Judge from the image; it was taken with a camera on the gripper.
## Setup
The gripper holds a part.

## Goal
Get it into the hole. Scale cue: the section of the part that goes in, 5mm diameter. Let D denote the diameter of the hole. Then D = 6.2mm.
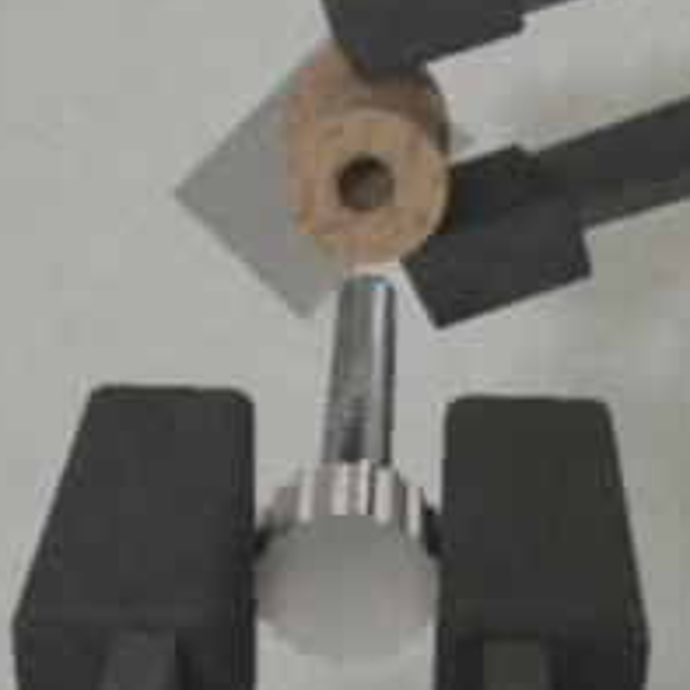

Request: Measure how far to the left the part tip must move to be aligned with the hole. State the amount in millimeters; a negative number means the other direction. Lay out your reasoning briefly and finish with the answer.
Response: Tip at (368, 297), hole at (366, 188)
Gap along the axis ≈ 34.4 mm
Pushed straight in, it lands at (367, 166)
Its miss has a component of 1.7 px to the right
Scale that way ≈ 9.65 px/mm
Offset = 1.7 / 9.65 = 0.2 mm
Answer: 0.2
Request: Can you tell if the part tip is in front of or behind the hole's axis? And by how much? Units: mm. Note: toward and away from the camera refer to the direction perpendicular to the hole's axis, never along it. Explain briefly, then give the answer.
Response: Tip at (368, 297), hole at (366, 188)
Gap along the axis ≈ 34.4 mm
Pushed straight in, it lands at (367, 166)
Its miss has a component of 21.4 px toward the viewer
Scale that way ≈ 9.28 px/mm
Offset = 21.4 / 9.28 = 2.3 mm
Answer: In front, 2.3 mm
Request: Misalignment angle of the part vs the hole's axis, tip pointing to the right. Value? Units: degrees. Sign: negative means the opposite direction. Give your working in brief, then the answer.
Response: Tip at (368, 297)
30 mm back along its center line: (348, 570)
If it were straight, that would be at (368, 488)
The difference has a component of 20.5 px to the left
At about 16.15 px/mm, that's 20.5 / 16.15 = 1.3 mm
Its back end leans asin(1.3 / 30) = 2° that way, so its tip points to the right
Answer: 2
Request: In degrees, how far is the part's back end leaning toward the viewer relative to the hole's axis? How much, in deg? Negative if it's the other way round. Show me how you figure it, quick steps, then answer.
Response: If it were straight, the part would be seen about 22° from end-on
It's seen about 34° from end-on
Its back end leans 34 - 22 = 12° away from the viewer, so its tip points toward the viewer
Answer: -12
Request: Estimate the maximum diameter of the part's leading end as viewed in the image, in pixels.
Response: 59 px
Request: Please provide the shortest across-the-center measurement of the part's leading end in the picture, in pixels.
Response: 51 px
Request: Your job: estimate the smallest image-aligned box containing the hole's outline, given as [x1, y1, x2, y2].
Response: [336, 159, 395, 216]
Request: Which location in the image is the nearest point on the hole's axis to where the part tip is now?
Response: (365, 324)
